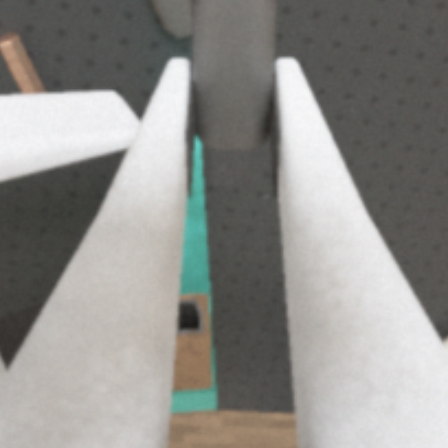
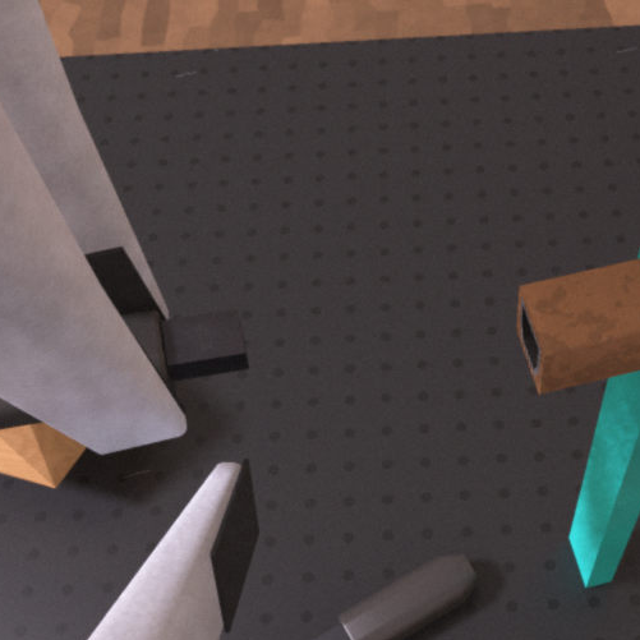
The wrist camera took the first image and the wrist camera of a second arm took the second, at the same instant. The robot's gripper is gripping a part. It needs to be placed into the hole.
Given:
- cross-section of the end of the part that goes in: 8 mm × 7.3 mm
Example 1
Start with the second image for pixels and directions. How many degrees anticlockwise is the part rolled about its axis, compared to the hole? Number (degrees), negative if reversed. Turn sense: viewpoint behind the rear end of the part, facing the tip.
-4
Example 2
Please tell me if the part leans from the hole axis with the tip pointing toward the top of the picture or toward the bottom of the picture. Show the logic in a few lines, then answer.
Tip at (244, 342)
10 mm back along its center line: (180, 352)
If it were straight, that would be at (182, 356)
The difference has a component of 4.1 px toward the top of the picture
At about 6.45 px/mm, that's 4.1 / 6.45 = 0.6 mm
Its rear end leans asin(0.6 / 10) = 3° that way, so its tip points toward the bottom of the picture
So: down
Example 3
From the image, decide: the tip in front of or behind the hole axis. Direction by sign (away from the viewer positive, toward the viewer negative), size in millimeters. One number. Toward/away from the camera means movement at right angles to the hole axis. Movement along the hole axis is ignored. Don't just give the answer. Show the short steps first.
The second image: tip at (244, 342), hole at (529, 341)
The first image: tip at (232, 173), hole at (181, 316)
Let g be the gap along the axis, d the offset away from the second image's camera, and s the offset downward in the second image
s ≈ -9.7 mm
In the second image it looks 44.1 mm out along the axis: 0.98 g + 0.19 d + 0.01 s = 44.1
In the first image it looks 12.1 mm across the axis (right is positive): 0.58 d - 0.81 s = 12.1
Solving: g = 43.7 mm, d = 7.3 mm
So: 7.3
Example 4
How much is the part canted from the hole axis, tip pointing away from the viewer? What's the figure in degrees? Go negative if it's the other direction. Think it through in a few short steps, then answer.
If it were straight, the part would be seen about 96° from end-on
It's seen about 91° from end-on
Its rear end leans 96 - 91 = 5° toward the viewer, so its tip points away from the viewer
So: 5
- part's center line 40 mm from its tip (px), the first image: (233, 15)
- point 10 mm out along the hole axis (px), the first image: (179, 288)
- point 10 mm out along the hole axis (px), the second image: (468, 355)
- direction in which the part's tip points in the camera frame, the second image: [0.97, -0.18, 0.19]
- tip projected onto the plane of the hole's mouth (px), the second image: (508, 282)
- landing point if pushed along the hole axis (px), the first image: (232, 311)
